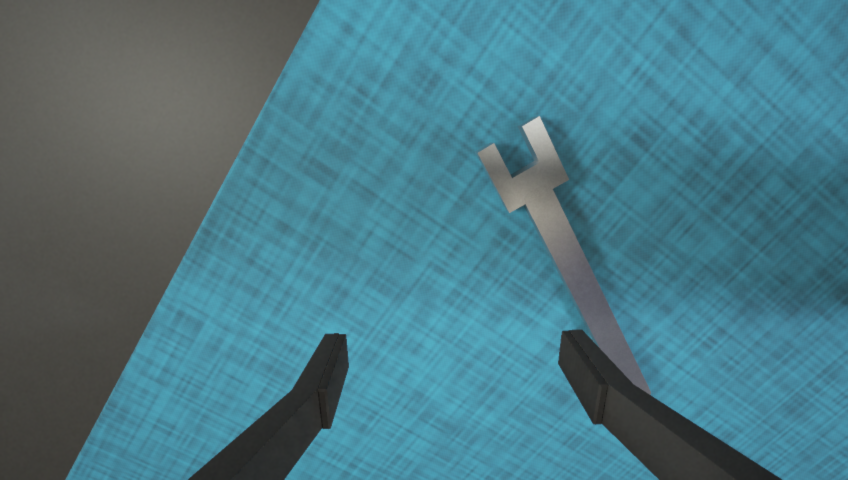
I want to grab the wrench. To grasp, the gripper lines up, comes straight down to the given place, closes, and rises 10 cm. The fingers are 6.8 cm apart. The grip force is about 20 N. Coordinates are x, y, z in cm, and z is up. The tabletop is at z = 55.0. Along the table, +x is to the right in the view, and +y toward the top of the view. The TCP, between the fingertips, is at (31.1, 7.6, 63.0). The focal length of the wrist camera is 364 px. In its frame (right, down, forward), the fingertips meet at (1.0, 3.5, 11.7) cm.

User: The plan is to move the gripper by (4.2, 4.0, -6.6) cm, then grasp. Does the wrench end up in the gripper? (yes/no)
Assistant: no

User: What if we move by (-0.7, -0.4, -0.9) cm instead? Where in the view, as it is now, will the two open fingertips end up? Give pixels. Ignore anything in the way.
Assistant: (333, 344) and (528, 341)

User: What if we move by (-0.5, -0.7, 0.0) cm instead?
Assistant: (335, 368) and (543, 364)
